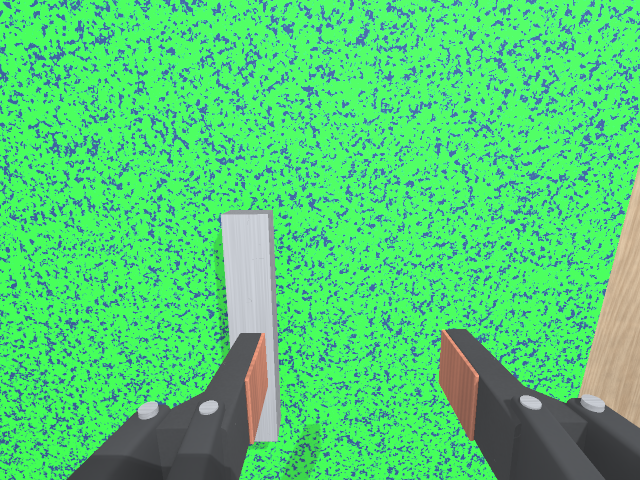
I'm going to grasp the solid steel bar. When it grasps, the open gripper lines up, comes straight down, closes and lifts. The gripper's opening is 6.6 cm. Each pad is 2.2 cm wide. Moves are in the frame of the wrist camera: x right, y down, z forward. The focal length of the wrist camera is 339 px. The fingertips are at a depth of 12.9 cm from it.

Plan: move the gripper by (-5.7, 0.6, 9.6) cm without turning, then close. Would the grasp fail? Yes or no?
No

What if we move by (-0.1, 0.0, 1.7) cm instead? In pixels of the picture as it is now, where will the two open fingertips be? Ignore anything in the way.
(270, 345) and (424, 343)

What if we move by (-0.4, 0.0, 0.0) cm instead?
(255, 359) and (427, 356)

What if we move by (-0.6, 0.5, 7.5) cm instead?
(276, 324) and (385, 322)

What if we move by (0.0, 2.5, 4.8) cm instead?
(281, 375) and (407, 373)

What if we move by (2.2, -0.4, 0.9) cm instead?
(322, 342) and (484, 339)

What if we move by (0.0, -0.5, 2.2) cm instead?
(274, 331) and (422, 329)

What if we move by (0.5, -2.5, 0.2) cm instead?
(280, 293) and (451, 290)

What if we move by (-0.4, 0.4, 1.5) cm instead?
(261, 355) and (417, 353)
